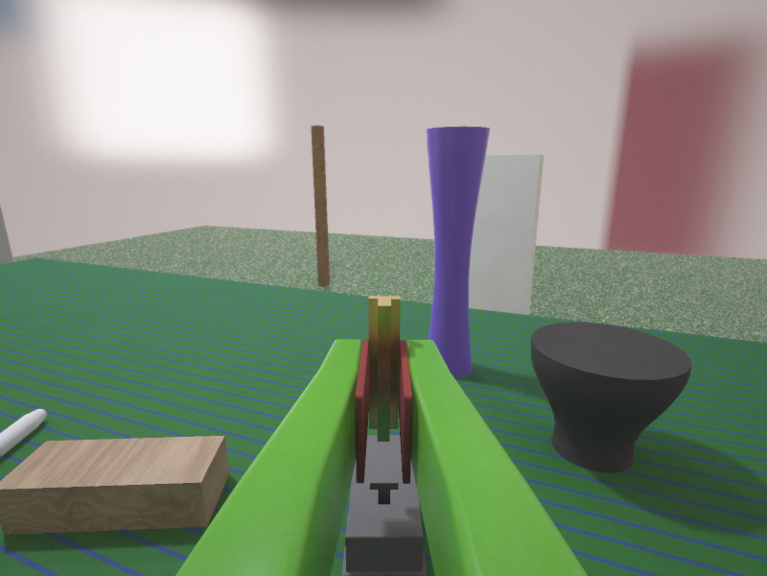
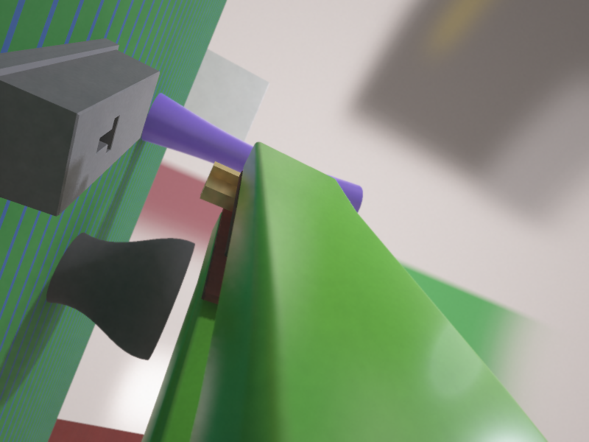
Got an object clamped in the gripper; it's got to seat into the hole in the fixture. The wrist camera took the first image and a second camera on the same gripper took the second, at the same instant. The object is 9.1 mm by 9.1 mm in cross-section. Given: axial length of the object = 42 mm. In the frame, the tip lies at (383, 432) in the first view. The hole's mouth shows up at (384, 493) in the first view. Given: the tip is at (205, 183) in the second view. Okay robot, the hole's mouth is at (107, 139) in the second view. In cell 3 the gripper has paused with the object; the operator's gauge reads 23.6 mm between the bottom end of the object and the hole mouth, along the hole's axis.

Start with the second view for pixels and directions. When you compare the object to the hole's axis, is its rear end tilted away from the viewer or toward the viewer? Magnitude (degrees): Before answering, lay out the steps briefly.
If it were straight, the object would be seen about 91° from end-on
It's seen about 91° from end-on
Its rear end leans 91 - 91 = 0°
=> 0°
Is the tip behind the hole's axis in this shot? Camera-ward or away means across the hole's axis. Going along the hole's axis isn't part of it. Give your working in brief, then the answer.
The second view: tip at (205, 183), hole at (107, 139)
The first view: tip at (383, 432), hole at (384, 493)
Let g be the gap along the axis, d the offset away from the second view's camera, and s the offset downward in the second view
s ≈ 0.6 mm
In the second view it looks 22.5 mm out along the axis: 0.97 g + 0.25 d = 22.5
In the first view it looks -0.1 mm across the axis (right is positive): 0.46 d + 0.89 s = -0.1
Solving: g = 23.6 mm, d = -1.4 mm
=> No
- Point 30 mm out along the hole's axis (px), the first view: (383, 411)
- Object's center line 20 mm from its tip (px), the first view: (384, 373)
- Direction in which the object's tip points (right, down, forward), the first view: [-0.01, 0.96, 0.27]
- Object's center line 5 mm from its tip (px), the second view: (224, 192)
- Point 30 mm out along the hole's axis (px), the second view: (230, 191)
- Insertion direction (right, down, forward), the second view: [-0.88, -0.37, -0.29]
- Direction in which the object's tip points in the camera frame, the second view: [-0.88, -0.38, -0.30]
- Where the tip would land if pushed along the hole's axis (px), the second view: (104, 141)
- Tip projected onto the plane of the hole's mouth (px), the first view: (383, 496)
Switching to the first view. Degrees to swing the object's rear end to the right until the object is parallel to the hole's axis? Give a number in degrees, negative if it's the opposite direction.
-1
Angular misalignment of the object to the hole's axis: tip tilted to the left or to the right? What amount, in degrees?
1° left
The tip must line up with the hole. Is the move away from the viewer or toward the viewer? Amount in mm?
1.6 mm away
